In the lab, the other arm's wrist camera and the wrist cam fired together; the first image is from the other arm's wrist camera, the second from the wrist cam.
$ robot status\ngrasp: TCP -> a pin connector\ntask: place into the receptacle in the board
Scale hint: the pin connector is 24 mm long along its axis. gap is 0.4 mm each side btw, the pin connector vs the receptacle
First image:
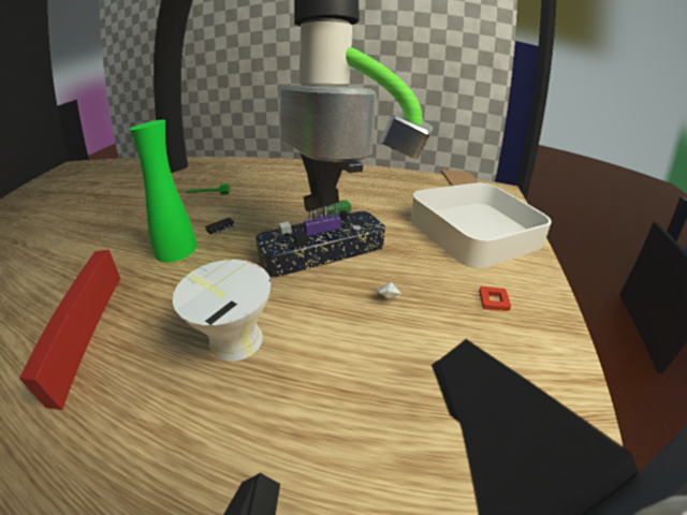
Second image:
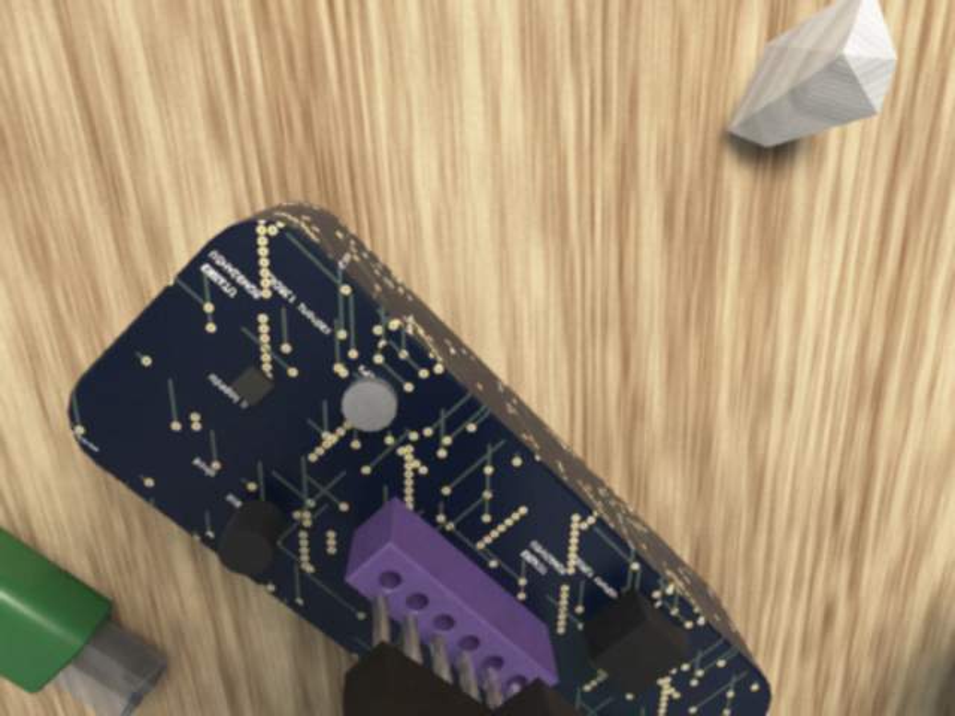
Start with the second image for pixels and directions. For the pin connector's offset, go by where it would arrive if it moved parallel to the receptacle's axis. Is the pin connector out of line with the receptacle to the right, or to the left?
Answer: left
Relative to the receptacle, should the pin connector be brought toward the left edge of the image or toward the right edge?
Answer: It should be brought toward the right edge.
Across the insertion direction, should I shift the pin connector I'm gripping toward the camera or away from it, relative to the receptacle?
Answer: I should shift it away from the camera.
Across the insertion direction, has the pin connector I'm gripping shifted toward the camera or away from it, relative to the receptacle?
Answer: It has shifted toward the camera.
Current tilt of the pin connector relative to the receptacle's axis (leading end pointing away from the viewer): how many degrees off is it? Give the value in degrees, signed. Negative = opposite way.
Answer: -2.3
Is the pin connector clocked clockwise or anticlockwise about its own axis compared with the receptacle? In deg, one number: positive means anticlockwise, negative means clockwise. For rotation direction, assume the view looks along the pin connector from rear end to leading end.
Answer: +0.8
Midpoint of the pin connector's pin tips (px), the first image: (323,215)
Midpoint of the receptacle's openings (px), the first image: (322,219)
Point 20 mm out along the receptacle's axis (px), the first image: (321,199)
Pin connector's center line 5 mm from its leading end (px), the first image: (322,211)
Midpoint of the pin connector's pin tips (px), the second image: (450,647)
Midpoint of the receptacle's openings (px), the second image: (456,635)
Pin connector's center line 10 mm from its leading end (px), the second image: (461,712)
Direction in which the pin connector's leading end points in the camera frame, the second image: [-0.17, -0.36, 0.92]
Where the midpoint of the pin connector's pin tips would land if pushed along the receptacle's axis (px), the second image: (450,629)
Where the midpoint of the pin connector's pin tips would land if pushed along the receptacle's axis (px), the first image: (323,218)
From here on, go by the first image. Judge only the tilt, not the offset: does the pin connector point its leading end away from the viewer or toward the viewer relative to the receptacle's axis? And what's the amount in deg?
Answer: 5.3° away
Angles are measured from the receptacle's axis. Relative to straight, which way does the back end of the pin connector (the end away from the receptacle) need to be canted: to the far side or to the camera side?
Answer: Far side
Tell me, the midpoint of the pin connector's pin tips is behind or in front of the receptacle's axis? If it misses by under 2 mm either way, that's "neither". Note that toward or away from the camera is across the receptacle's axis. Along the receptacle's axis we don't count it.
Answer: neither
